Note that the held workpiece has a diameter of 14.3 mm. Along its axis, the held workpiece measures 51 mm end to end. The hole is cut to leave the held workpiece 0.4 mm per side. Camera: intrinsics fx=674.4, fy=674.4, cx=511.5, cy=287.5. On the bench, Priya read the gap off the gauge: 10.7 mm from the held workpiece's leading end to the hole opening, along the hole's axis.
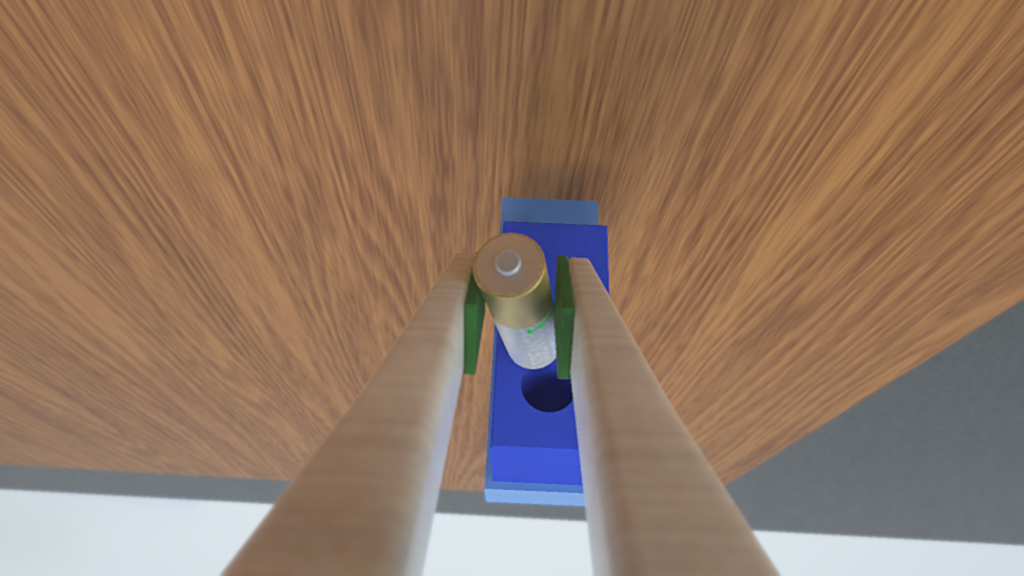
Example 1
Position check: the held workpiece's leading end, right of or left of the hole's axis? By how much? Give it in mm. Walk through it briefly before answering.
Tip at (533, 343), hole at (548, 385)
Gap along the axis ≈ 10.7 mm
Pushed straight in, it lands at (532, 358)
Its miss has a component of 19.6 px left
Scale that way ≈ 3.65 px/mm
Offset = 19.6 / 3.65 = 5.4 mm
Answer: left, 5.4 mm

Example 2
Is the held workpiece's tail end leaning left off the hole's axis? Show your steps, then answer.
Tip at (533, 343)
50 mm back along its center line: (508, 264)
If it were straight, that would be at (543, 241)
The difference has a component of 31.2 px left
At about 5.08 px/mm, that's 31.2 / 5.08 = 6.1 mm
Its tail end leans asin(6.1 / 50) = 7° that way, so its tip points right
Answer: yes

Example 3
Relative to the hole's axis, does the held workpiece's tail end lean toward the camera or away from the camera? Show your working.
Tip at (533, 343)
50 mm back along its center line: (508, 264)
If it were straight, that would be at (543, 241)
The difference has a component of 24.8 px toward the camera
At about 4.37 px/mm, that's 24.8 / 4.37 = 5.7 mm
Its tail end leans asin(5.7 / 50) = 7° that way, so its tip points away from the camera
Answer: toward

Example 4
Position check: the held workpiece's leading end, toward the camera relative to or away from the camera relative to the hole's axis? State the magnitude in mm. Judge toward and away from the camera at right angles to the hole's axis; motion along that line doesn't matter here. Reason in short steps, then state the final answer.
Tip at (533, 343), hole at (548, 385)
Gap along the axis ≈ 10.7 mm
Pushed straight in, it lands at (532, 358)
Its miss has a component of 24.7 px away from the camera
Scale that way ≈ 3.42 px/mm
Offset = 24.7 / 3.42 = 7.2 mm
Answer: away, 7.2 mm
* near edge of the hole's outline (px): (545, 412)
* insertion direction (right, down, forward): [-0.01, 0.47, 0.88]
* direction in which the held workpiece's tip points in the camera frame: [0.13, 0.38, 0.92]
